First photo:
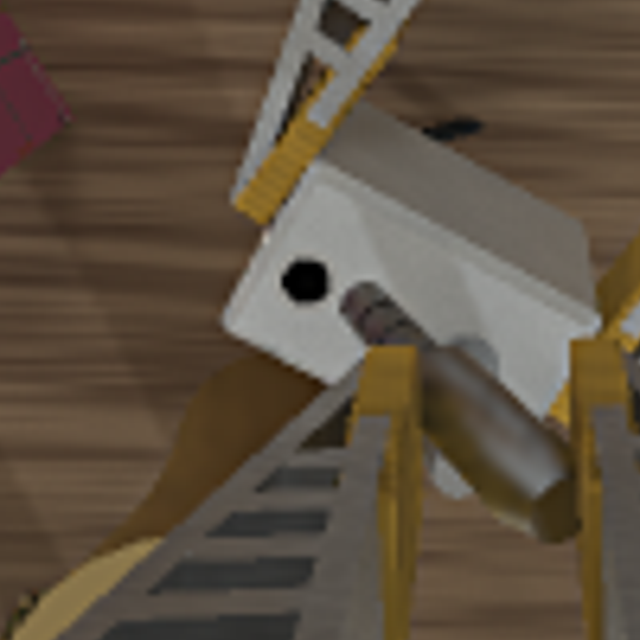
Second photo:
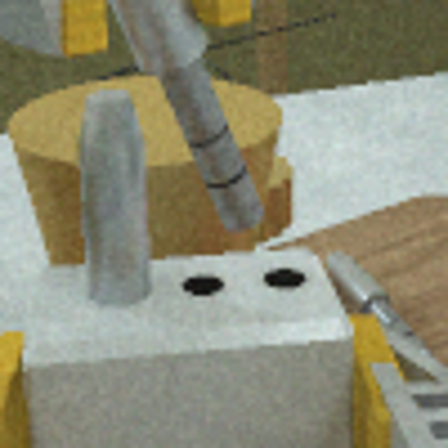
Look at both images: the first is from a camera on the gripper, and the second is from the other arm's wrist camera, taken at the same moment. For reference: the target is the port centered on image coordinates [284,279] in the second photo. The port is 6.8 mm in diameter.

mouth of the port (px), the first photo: [306, 281]
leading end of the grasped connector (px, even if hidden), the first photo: [361, 302]
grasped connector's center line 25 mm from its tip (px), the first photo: [427, 371]
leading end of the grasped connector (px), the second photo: [245, 221]
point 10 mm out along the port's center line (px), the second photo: [284, 220]
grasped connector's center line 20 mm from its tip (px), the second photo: [198, 113]
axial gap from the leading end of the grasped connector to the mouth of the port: 12.9 mm
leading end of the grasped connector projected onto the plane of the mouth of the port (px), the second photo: [246, 300]
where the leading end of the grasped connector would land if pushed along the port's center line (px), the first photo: [370, 269]

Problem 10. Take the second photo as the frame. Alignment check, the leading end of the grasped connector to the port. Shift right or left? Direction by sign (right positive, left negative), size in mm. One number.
5.8

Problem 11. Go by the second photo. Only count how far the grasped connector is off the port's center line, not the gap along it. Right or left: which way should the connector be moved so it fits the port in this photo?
right

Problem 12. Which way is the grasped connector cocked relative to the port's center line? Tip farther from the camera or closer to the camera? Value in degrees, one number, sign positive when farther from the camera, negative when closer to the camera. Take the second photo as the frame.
16

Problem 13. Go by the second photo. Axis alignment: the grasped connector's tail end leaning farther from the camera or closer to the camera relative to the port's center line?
closer

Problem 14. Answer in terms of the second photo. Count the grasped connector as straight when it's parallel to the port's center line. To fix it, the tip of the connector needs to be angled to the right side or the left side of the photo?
It needs to be angled to the left side.

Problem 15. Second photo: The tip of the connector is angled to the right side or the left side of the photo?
It is angled to the right side.

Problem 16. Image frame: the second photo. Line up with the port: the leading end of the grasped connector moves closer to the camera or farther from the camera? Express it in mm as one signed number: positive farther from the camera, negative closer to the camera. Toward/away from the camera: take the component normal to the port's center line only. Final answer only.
7.0

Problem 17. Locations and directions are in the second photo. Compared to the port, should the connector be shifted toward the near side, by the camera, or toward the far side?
Toward the far side, 7.0 mm.

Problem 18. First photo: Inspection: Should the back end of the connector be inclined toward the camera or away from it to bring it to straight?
The back end should be inclined 8° away from the camera.
